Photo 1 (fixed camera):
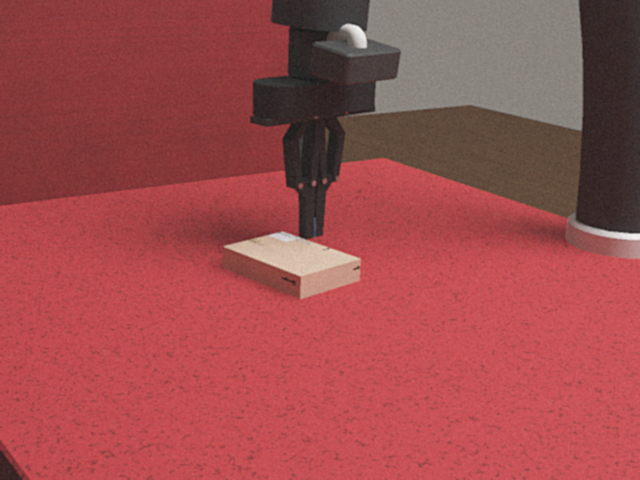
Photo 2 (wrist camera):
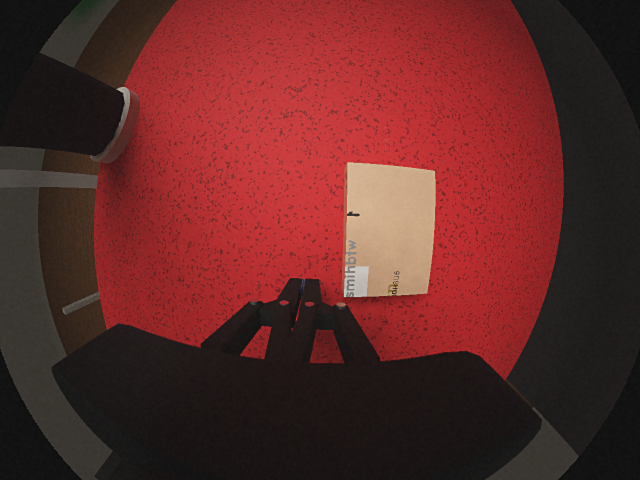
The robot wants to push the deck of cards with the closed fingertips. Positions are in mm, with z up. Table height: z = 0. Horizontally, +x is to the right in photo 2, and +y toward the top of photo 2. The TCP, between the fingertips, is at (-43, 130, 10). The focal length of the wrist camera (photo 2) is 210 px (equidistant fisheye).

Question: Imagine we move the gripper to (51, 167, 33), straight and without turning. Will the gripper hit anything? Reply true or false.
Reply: true

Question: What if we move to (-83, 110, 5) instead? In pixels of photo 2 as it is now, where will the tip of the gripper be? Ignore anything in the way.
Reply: (254, 304)

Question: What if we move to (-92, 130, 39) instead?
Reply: (222, 297)
